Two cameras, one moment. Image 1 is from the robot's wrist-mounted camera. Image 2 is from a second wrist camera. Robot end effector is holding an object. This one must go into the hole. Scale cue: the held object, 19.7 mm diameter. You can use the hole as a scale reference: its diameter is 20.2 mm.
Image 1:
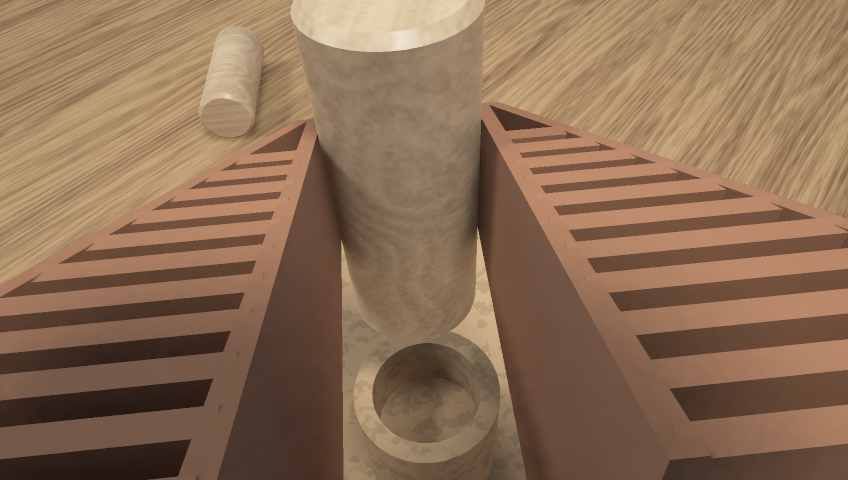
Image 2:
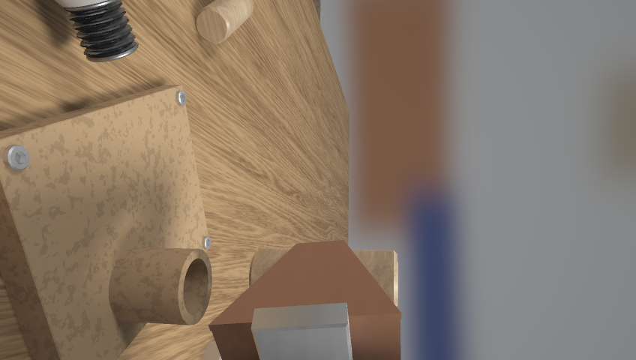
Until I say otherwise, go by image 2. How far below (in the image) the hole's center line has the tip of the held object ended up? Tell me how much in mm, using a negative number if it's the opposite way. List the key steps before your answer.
Tip at (256, 274), hole at (196, 286)
Gap along the axis ≈ 21.5 mm
Pushed straight in, it lands at (202, 273)
Its miss has a component of 13.2 px toward the top of the picture
Scale that way ≈ 2.76 px/mm
Offset = 13.2 / 2.76 = 4.8 mm
So: -4.8
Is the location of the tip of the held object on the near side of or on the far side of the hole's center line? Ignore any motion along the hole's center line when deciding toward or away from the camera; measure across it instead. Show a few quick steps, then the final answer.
Image 2: tip at (256, 274), hole at (196, 286)
Image 1: tip at (415, 293), hole at (426, 389)
Let g be the gap along the axis, d the offset away from image 2's camera, and s the offset downward in image 2
s ≈ -4.8 mm
In image 2 it looks 21.1 mm out along the axis: 0.9 g + 0.43 d + 0.01 s = 21.1
In image 1 it looks -0.5 mm across the axis (right is positive): 0.71 d + 0.7 s = -0.5
Solving: g = 21.6 mm, d = 4.0 mm
So: Far side
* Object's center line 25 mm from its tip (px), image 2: (323, 276)
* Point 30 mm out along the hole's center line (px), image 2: (275, 289)
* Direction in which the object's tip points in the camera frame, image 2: [-0.98, 0.01, 0.19]
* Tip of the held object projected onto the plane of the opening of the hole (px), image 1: (421, 360)
